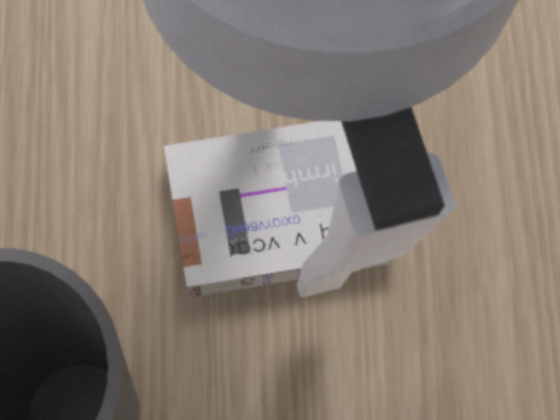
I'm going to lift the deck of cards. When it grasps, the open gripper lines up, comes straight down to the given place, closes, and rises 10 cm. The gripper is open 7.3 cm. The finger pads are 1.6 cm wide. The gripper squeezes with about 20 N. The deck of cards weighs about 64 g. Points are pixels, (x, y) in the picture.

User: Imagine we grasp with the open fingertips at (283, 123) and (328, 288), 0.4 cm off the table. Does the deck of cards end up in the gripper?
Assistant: Yes.
